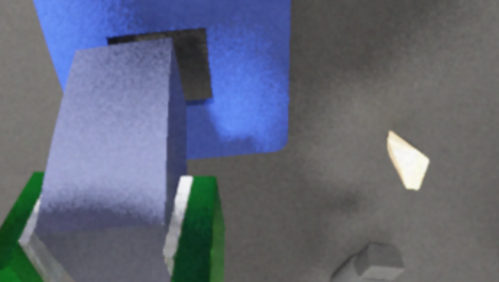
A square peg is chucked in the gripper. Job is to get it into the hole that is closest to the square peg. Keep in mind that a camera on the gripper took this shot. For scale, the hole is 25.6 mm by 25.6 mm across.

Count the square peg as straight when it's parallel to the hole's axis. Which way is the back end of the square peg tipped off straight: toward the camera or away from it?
The back end is tipped away from the camera.

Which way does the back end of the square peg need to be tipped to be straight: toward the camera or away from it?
The back end needs to be tipped toward the camera.

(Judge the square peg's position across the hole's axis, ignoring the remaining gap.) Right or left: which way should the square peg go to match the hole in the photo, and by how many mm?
Right, 7.3 mm

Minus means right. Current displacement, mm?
7.3 mm
